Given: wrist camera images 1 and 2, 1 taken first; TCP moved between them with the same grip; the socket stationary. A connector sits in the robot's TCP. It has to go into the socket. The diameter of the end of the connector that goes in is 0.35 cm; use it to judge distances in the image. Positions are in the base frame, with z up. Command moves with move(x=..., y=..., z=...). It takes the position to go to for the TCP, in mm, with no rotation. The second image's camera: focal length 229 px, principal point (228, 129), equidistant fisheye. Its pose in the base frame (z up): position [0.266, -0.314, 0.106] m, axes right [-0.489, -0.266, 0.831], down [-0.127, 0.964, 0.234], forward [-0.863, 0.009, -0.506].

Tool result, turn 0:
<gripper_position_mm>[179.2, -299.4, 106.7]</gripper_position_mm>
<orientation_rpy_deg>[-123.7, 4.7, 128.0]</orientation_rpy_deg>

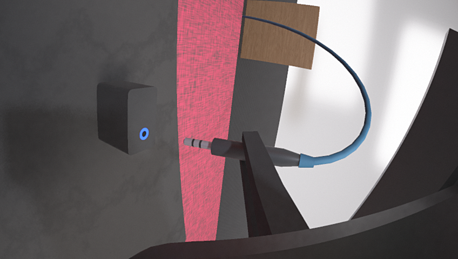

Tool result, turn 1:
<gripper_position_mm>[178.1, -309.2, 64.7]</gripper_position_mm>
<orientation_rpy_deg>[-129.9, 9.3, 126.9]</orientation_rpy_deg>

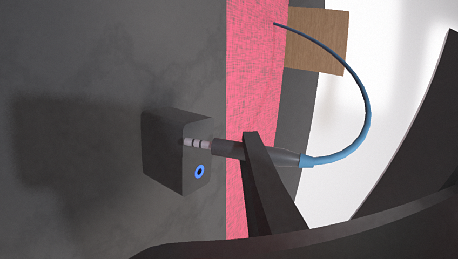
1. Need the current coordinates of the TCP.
[178.1, -309.2, 64.7]

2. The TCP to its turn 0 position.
move(x=179.2, y=-299.4, z=106.7)

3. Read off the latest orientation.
[-129.9, 9.3, 126.9]
